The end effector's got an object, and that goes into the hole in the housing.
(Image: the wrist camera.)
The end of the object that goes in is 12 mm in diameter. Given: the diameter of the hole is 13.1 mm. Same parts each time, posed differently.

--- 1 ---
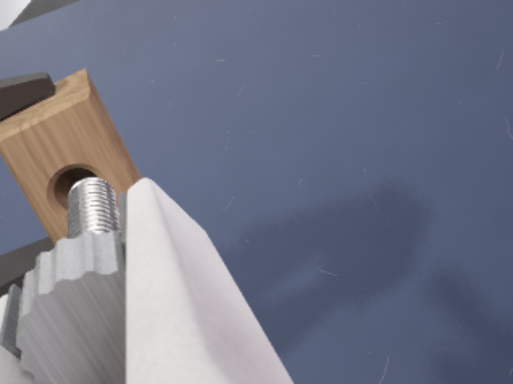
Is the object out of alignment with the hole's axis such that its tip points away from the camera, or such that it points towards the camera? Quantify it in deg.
4.5° towards
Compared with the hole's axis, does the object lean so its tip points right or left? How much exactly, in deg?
1.3° right
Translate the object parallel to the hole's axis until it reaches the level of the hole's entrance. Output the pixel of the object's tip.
(88, 167)

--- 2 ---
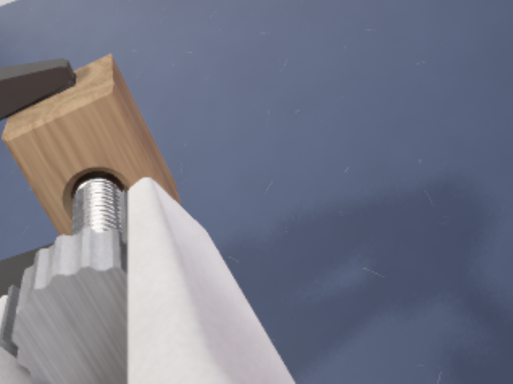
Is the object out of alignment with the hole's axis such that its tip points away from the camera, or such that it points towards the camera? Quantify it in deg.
0.0°
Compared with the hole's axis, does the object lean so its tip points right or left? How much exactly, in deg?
0.0°
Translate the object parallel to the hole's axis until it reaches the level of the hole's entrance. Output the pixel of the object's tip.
(98, 199)

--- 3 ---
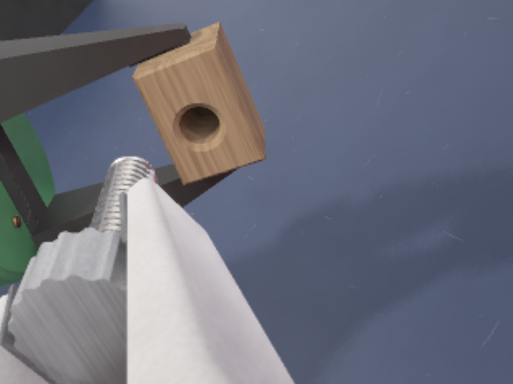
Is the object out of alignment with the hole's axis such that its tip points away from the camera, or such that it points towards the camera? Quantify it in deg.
6.2° towards
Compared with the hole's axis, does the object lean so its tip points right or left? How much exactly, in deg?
2.5° left
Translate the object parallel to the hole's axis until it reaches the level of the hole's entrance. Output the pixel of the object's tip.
(164, 87)

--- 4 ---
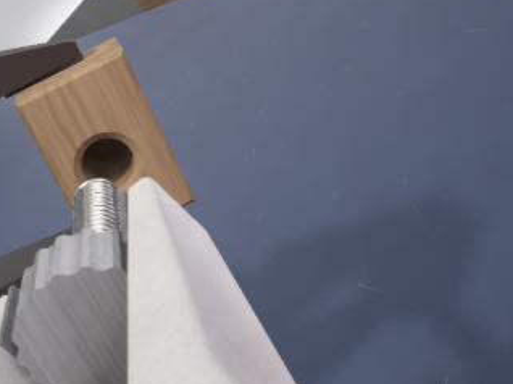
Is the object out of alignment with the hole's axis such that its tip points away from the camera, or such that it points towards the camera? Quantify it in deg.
7.2° towards
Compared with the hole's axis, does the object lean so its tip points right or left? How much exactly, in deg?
3.5° right
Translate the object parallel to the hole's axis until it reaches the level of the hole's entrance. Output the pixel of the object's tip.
(97, 193)

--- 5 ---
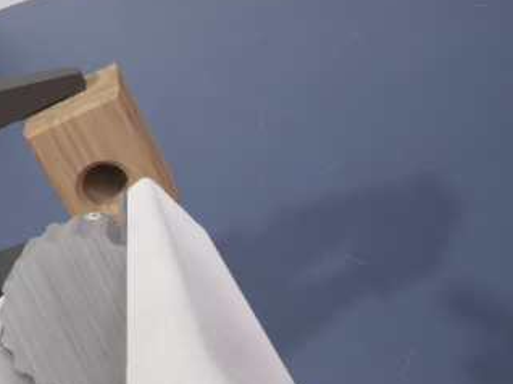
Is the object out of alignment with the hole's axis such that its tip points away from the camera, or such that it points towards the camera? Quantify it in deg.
15.2° away
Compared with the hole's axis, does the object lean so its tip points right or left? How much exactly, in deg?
2.3° right
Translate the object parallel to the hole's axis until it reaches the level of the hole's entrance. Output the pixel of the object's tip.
(97, 188)

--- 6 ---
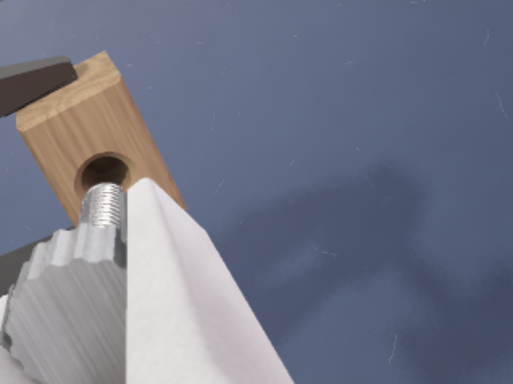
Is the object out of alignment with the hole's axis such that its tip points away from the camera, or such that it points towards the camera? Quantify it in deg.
4.2° away
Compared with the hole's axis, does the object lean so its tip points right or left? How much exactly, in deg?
10.9° right
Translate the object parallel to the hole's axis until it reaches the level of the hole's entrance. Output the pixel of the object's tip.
(100, 183)

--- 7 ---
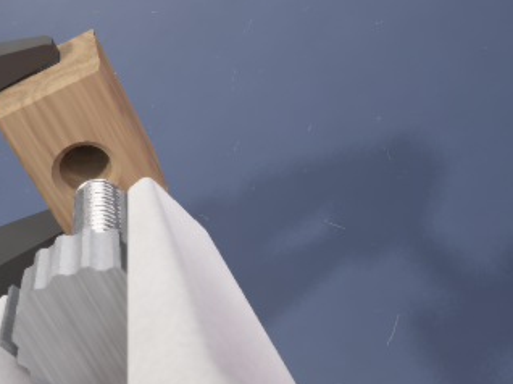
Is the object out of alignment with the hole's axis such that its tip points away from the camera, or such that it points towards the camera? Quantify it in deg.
4.3° away
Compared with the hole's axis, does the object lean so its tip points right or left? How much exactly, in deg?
3.5° right
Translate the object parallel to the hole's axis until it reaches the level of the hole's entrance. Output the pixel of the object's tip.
(96, 181)
